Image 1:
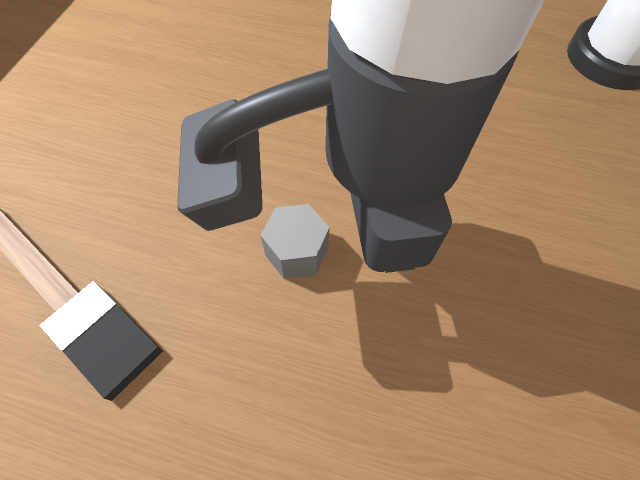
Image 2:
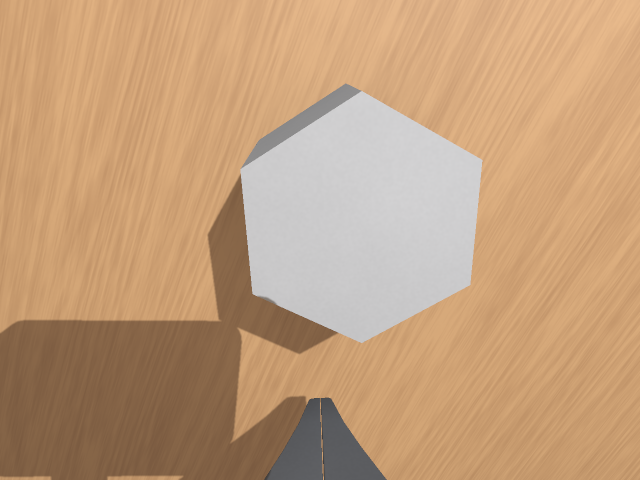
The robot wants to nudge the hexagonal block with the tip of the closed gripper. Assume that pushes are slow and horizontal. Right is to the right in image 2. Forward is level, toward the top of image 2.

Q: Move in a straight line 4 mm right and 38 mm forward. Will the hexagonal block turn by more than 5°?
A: No

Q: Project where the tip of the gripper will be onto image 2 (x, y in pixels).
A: (339, 270)

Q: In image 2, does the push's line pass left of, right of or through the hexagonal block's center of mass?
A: Through it
